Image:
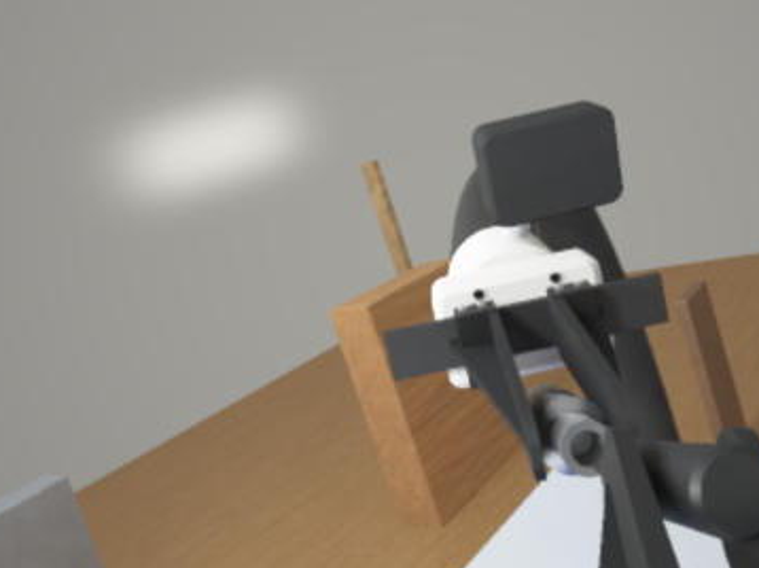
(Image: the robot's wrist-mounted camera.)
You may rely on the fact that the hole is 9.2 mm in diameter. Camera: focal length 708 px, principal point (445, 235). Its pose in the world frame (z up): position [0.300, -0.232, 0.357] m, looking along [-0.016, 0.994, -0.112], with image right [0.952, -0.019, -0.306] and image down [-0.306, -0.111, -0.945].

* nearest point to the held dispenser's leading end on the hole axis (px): (608, 466)
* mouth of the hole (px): (588, 448)

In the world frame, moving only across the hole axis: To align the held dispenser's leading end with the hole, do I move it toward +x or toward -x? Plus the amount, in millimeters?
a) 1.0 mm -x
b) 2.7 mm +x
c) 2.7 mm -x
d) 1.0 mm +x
b

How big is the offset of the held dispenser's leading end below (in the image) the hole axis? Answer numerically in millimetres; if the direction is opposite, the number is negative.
+0.1

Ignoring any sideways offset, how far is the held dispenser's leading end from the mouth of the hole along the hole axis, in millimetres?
Hard to tell when looking along the axis: probably 25 to 45 mm. A look from the side would help.
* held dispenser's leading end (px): (595, 466)

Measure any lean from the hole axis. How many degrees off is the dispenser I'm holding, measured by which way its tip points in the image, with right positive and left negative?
-7°

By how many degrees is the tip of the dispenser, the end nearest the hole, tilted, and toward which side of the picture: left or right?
7° to the left
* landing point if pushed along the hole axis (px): (577, 449)

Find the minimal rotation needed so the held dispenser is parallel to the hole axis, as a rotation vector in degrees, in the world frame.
[4, -2, -8]
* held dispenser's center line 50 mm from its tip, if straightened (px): (649, 519)

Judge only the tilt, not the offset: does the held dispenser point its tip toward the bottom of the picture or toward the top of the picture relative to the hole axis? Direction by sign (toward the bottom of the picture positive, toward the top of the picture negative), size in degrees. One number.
+6

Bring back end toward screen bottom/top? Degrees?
Toward screen bottom, 6°
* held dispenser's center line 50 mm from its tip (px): (686, 483)

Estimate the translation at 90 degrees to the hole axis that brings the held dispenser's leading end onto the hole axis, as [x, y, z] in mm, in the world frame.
[2.7, -0.2, -0.7]
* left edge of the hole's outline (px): (570, 448)
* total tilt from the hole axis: 9°
